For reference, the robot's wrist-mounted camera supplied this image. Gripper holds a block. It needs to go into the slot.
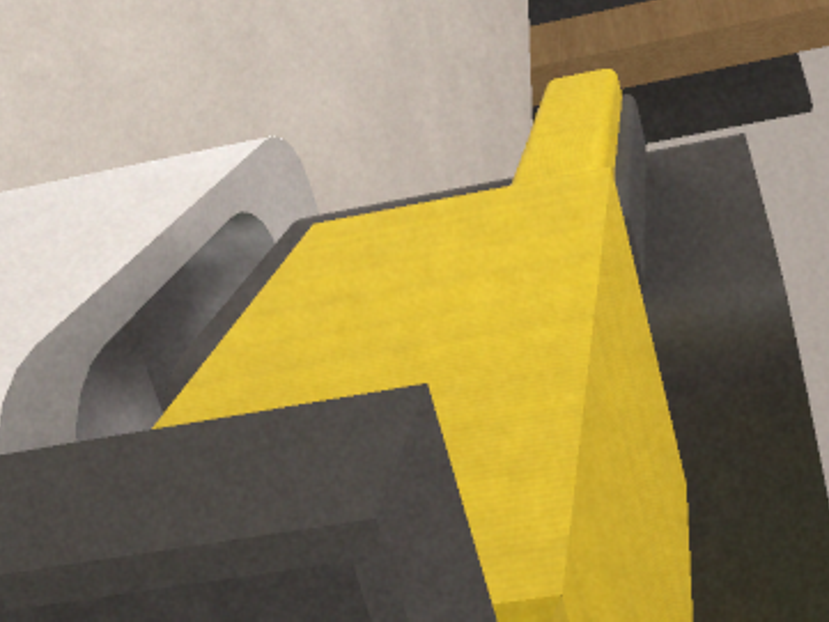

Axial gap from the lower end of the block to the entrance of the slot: 8.3 mm
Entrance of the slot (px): (244, 471)
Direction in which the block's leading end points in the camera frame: [-0.97, 0.20, 0.14]
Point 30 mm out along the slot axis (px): (473, 435)
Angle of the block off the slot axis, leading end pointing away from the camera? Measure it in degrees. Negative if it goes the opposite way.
0.0
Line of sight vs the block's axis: 66.1 deg
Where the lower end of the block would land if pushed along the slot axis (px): (244, 482)
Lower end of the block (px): (307, 472)
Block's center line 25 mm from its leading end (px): (501, 441)
